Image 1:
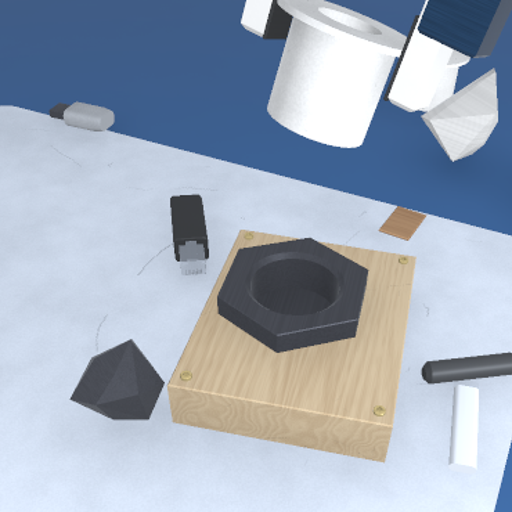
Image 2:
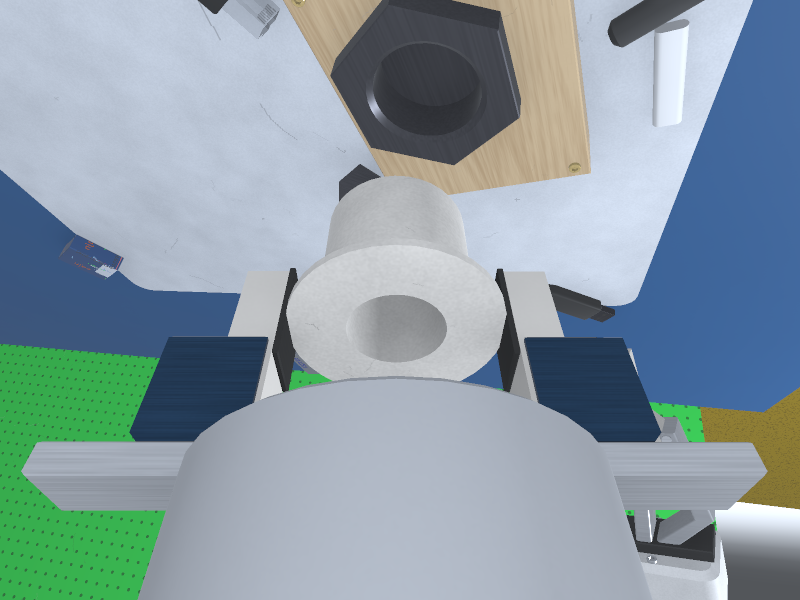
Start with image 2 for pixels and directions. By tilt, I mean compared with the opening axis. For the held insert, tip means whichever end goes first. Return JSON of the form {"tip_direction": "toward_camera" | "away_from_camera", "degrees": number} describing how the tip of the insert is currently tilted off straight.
{"tip_direction": "away_from_camera", "degrees": 17}
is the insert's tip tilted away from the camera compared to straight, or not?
yes
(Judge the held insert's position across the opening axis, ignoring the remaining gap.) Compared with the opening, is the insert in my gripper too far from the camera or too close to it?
It's too close to the camera.
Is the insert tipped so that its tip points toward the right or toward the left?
Its tip points toward the left.
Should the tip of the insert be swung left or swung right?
It should be swung right.
